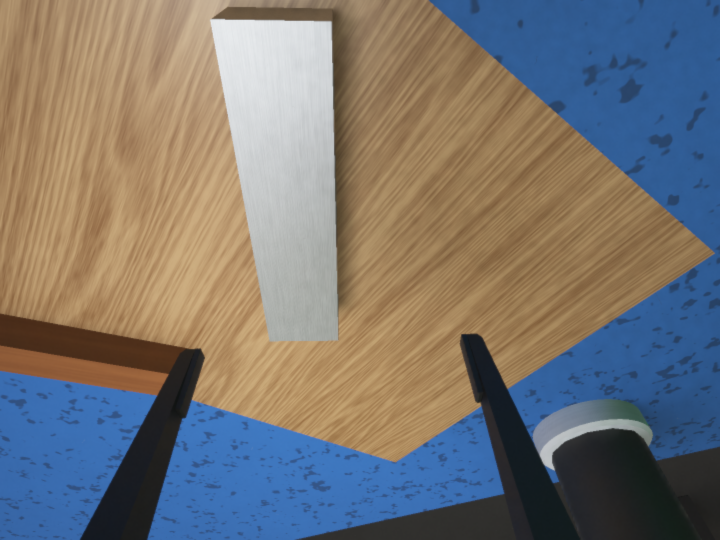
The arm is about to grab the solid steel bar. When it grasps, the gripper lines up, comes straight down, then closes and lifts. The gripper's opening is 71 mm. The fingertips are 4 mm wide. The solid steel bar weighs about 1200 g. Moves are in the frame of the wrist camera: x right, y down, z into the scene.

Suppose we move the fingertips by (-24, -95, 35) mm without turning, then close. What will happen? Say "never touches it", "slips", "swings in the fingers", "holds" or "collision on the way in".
swings in the fingers

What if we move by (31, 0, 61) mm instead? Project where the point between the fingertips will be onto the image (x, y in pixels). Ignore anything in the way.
(415, 319)

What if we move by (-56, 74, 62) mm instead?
(210, 494)

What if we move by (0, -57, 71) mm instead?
(342, 189)

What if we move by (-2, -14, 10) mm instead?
(328, 291)

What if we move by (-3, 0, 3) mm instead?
(320, 343)

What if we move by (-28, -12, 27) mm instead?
(253, 297)

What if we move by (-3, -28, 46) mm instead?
(330, 252)
